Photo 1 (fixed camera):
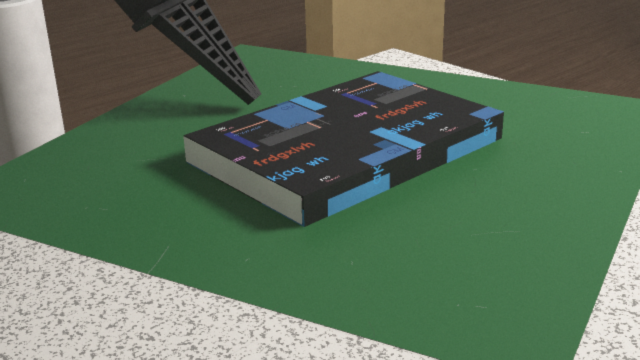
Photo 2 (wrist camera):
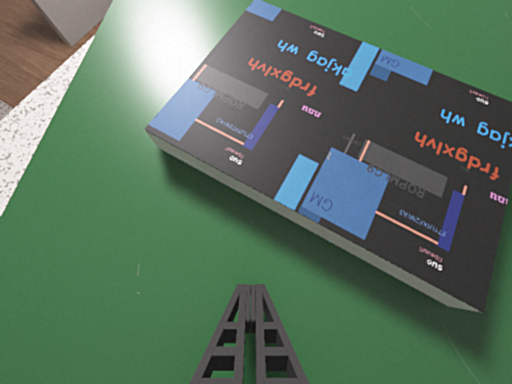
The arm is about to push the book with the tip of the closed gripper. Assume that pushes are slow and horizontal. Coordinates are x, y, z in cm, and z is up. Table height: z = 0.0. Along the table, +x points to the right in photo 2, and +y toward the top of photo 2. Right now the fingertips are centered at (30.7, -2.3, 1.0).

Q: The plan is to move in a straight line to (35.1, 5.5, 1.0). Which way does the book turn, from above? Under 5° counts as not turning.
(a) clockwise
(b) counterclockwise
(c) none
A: c
